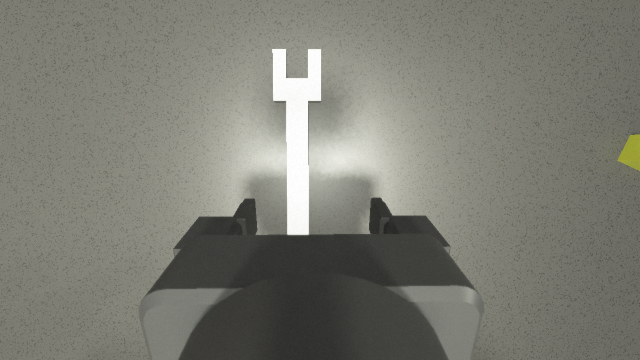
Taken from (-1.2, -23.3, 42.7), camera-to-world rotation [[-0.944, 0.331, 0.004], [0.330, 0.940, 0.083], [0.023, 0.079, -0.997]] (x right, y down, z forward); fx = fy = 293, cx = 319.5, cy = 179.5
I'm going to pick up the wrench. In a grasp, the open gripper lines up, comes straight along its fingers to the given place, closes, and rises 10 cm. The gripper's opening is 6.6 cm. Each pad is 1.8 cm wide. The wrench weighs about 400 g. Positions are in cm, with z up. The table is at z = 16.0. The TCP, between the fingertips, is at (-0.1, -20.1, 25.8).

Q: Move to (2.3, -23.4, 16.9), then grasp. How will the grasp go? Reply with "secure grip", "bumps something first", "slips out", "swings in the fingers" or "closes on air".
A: secure grip

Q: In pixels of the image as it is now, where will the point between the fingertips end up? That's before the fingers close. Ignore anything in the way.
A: (274, 168)

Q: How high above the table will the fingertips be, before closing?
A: 0.9 cm

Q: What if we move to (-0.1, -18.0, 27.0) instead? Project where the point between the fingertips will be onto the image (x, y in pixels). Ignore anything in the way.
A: (326, 254)

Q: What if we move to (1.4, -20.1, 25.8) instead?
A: (289, 222)

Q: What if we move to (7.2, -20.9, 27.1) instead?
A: (181, 249)

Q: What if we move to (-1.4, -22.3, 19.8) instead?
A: (319, 167)
